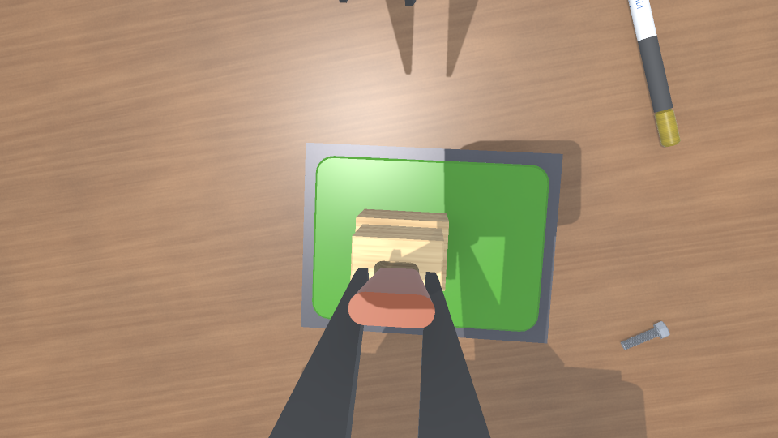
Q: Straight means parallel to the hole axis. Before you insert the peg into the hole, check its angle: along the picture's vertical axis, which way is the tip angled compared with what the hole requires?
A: Down
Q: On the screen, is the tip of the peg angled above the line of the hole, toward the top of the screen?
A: No
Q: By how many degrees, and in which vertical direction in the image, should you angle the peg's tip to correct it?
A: 10° up
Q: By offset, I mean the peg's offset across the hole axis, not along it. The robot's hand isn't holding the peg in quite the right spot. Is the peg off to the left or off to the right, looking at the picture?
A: It's off to the right.
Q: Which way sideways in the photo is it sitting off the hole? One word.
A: right
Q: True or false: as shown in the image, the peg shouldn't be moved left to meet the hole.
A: False
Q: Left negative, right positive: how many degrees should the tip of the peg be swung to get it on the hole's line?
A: 2°
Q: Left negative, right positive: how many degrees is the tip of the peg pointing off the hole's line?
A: -2°
